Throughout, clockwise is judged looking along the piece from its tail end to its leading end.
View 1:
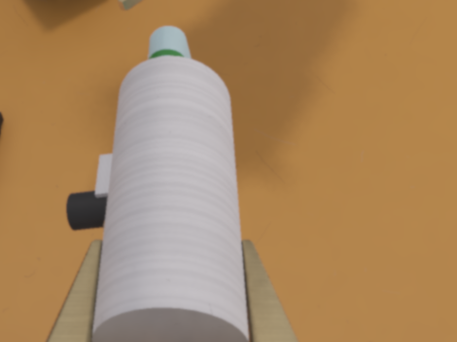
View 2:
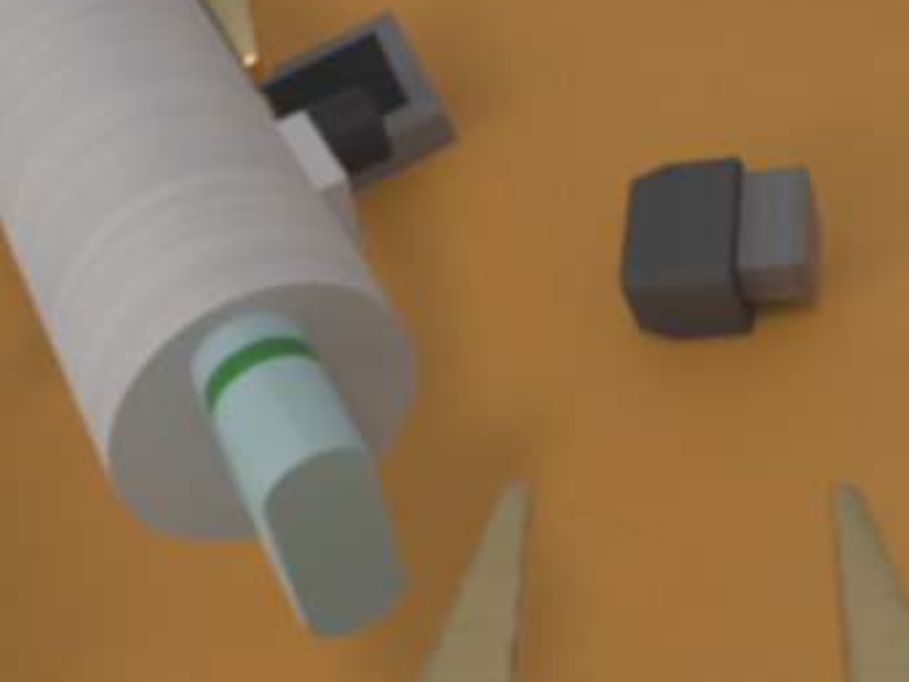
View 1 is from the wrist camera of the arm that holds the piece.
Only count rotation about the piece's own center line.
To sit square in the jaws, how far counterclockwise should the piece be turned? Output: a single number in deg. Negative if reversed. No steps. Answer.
-12
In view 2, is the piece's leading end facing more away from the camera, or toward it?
toward
